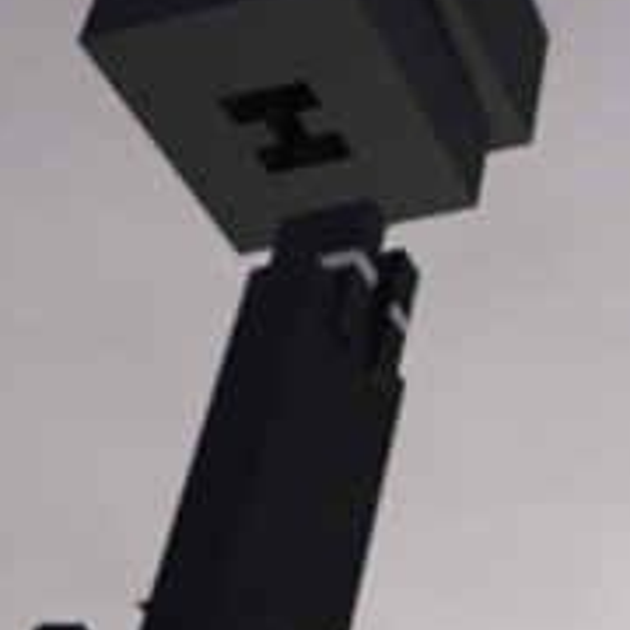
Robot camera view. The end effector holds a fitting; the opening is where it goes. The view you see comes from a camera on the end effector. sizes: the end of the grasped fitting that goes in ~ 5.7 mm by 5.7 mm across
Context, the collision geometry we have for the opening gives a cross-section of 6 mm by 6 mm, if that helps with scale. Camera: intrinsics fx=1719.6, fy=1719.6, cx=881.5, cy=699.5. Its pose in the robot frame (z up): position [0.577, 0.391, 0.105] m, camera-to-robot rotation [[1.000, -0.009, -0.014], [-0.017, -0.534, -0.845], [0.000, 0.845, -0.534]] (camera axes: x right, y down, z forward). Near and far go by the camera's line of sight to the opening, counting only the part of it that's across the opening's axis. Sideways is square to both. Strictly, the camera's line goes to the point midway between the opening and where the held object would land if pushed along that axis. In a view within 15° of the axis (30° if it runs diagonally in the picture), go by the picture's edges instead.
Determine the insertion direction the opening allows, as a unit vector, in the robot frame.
[0.00, 0.00, -1.00]

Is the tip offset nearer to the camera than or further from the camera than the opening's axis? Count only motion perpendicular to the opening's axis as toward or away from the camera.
nearer

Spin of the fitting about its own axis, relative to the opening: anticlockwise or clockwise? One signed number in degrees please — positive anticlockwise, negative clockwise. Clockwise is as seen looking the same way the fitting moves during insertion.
1

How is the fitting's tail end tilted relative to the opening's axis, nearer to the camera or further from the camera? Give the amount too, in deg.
1° nearer

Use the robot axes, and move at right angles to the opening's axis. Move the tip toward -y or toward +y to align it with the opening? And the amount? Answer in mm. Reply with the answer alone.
0.8 mm -y

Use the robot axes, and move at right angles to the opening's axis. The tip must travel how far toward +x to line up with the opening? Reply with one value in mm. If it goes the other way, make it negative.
-6.1

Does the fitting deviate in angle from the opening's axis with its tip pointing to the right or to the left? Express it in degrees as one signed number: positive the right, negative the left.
1

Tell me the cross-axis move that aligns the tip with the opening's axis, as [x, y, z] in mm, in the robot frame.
[-6.1, -0.8, 0.0]

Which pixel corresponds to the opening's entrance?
(287,128)

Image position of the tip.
(353,243)

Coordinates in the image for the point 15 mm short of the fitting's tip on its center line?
(302,437)

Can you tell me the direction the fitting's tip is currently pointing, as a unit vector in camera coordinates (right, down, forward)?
[0.01, -0.83, 0.56]

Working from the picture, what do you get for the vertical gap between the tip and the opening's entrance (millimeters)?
11.0

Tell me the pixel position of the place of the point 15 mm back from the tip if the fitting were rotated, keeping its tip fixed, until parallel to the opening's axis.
(306,443)

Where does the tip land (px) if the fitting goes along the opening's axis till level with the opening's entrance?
(382,116)
